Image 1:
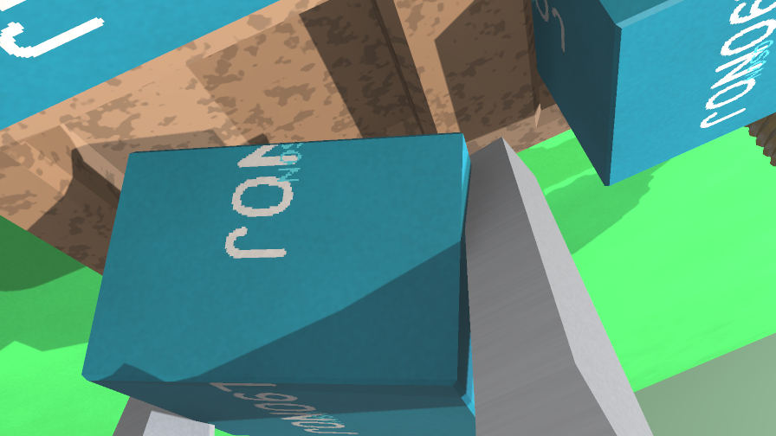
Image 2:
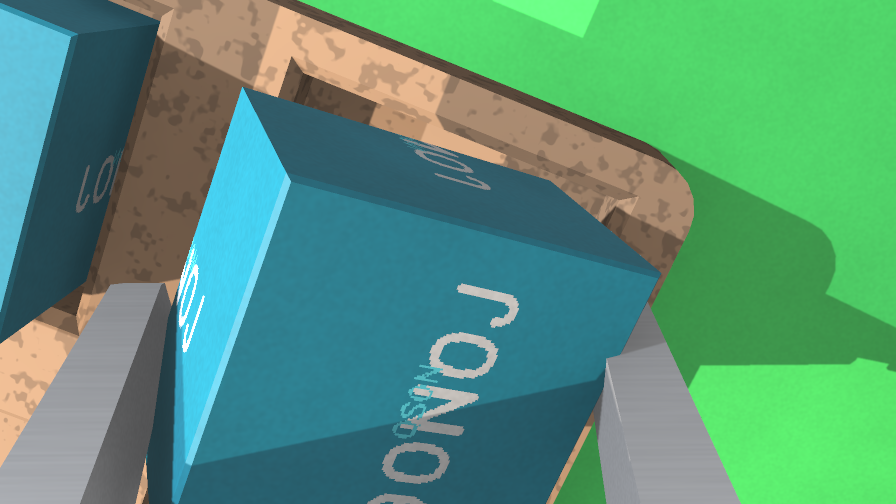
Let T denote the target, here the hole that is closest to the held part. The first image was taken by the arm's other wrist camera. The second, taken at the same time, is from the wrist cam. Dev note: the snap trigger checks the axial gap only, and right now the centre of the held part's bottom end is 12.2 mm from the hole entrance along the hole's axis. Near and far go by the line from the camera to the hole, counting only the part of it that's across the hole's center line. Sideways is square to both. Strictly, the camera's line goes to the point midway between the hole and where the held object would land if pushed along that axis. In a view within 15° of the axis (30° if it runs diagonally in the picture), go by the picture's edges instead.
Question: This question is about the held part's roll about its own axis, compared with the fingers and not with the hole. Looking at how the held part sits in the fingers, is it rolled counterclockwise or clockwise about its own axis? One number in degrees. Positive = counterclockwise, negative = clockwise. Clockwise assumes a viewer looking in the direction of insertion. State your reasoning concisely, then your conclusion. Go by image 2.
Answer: Across its leading end, its midline runs from [193, 251] to [485, 314]
Square in the fingers, that would run from [187, 310] to [497, 262]
So it's rolled about 23° clockwise
Answer: -23
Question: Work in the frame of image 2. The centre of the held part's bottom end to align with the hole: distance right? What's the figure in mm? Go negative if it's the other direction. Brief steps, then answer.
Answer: Leading end at [350, 285], hole at [401, 290]
Gap along the axis ≈ 12.2 mm
Pushed straight in, it lands at [363, 259]
Its miss has a component of 47.0 px left
Scale that way ≈ 6.58 px/mm
Offset = 47.0 / 6.58 = 7.1 mm
Answer: 7.1
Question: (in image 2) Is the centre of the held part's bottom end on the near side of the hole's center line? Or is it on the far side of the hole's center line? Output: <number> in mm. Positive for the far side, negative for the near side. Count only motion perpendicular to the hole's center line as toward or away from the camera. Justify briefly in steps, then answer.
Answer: Image 2: leading end at [350, 285], hole at [401, 290]
Image 1: leading end at [337, 211], hole at [267, 161]
Let g be the gap along the axis, d the offset away from image 2's camera, and s the offset to the right in image 2
s ≈ -7.1 mm
In image 2 it looks 1.5 mm out along the axis: 0.35 g + 0.94 d + 0.07 s = 1.5
In image 1 it looks 10.7 mm out along the axis: 0.83 g - 0.54 d + 0.1 s = 10.7
Solving: g = 12.2 mm, d = -2.4 mm
Answer: -2.4
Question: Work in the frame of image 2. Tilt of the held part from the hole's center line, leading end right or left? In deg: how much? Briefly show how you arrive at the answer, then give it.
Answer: Leading end at [350, 285]
30 mm back along its center line: [414, 408]
If it were straight, that would be at [305, 376]
The difference has a component of 113.4 px right
At about 9.21 px/mm, that's 113.4 / 9.21 = 12.3 mm
Its back end leans asin(12.3 / 30) = 24° that way, so its leading end points left
Answer: left, 24°
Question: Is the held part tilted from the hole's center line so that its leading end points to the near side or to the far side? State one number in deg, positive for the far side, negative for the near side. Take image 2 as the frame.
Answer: 0
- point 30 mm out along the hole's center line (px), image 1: [326, 329]
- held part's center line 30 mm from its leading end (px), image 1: [318, 409]
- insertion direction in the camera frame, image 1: [-0.35, -0.82, 0.45]
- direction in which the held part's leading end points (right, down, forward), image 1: [0.06, -0.92, 0.40]
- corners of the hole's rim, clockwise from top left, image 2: [300, 74], [620, 203], [490, 480], [200, 370]
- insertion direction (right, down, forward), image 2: [0.06, -0.29, 0.96]
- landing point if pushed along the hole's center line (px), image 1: [313, 149]
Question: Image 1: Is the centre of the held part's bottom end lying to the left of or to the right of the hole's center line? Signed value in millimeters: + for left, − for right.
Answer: -7.4
